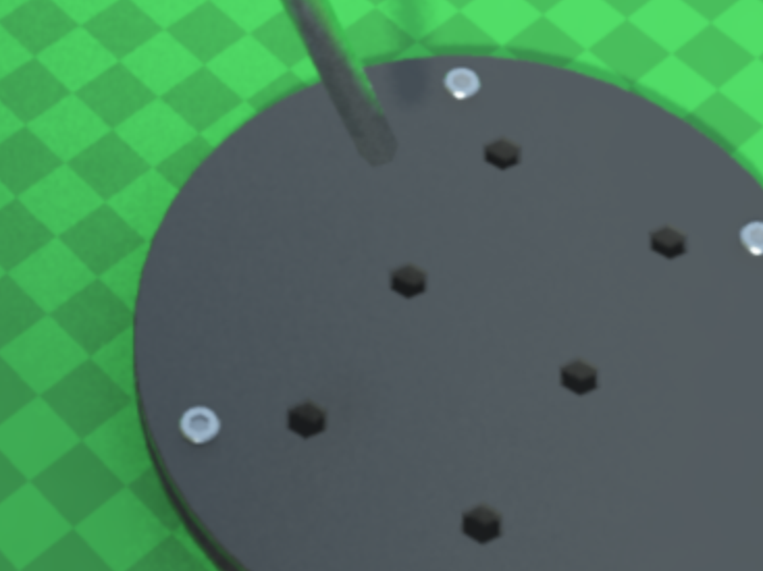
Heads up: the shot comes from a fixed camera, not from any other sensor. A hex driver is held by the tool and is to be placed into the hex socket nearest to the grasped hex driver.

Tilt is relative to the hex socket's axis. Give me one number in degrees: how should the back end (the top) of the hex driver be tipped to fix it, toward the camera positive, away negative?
-10°
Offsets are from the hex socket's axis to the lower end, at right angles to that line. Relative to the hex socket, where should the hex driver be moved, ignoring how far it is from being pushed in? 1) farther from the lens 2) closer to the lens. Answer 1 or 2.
1
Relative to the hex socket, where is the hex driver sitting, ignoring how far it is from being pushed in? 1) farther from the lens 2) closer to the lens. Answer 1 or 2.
2
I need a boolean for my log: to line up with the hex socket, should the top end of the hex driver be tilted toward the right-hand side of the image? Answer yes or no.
yes
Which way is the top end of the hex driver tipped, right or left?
It's tipped left.
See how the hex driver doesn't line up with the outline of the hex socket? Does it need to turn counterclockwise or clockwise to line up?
counterclockwise
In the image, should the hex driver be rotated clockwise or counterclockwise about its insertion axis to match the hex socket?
counterclockwise
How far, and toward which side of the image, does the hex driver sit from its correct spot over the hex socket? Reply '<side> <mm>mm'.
left 7.3mm
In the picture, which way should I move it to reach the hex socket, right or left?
right
